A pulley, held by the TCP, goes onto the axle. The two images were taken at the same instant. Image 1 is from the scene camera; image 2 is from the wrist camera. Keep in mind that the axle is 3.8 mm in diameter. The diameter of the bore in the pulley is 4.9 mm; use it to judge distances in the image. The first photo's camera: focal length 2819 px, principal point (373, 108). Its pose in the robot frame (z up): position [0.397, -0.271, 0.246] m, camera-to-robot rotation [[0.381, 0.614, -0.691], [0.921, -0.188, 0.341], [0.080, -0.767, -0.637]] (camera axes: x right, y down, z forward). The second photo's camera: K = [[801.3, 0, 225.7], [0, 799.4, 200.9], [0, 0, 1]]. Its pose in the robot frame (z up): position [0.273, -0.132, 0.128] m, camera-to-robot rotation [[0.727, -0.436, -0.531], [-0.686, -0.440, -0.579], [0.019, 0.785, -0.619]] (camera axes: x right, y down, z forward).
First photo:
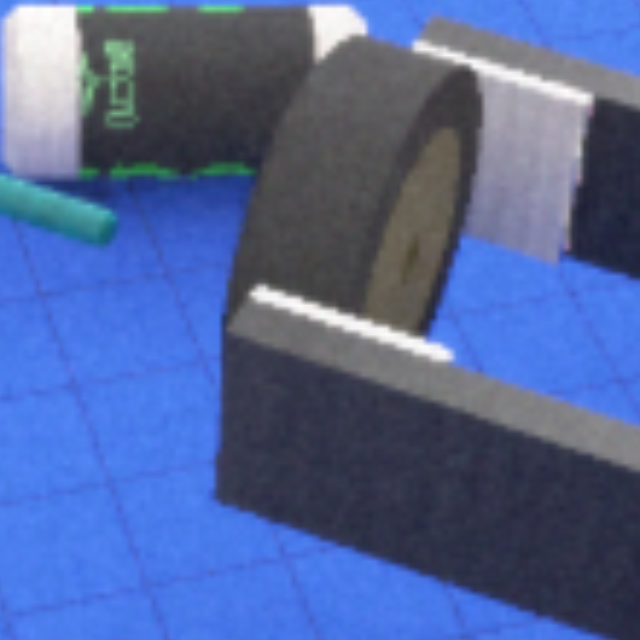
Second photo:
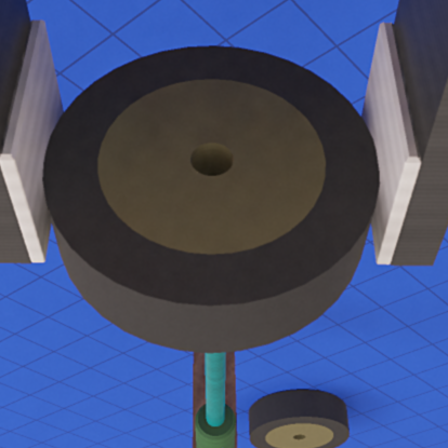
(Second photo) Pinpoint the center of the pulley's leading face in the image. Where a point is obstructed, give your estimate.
(211, 217)
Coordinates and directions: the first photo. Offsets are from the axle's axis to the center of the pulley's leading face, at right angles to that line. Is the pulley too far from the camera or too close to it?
Too close to the camera, by 5.4 mm.
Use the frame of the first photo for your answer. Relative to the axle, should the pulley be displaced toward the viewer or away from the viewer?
Away from the viewer
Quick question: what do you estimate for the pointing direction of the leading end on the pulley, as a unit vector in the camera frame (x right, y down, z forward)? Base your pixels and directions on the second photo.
[-0.02, 0.60, 0.80]
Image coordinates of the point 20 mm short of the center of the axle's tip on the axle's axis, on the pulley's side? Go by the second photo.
(215, 161)
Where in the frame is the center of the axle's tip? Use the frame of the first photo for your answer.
(112, 232)
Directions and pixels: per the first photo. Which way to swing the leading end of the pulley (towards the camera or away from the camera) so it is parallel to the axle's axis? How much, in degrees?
1 degree towards
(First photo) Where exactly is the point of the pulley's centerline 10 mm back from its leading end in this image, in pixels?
(397, 255)
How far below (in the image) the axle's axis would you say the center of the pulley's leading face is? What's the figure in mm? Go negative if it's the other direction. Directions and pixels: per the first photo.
-6.3
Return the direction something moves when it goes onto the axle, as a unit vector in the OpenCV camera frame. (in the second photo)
[-0.01, 0.62, 0.79]
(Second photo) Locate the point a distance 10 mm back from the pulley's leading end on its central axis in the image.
(212, 166)
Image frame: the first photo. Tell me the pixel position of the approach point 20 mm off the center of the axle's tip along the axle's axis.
(301, 295)
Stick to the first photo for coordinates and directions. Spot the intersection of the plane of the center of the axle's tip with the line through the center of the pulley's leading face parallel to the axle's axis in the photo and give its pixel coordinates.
(116, 165)
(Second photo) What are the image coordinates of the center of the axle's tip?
(215, 249)
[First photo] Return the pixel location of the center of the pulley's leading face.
(299, 224)
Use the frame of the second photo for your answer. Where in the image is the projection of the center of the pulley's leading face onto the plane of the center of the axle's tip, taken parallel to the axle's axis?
(212, 297)
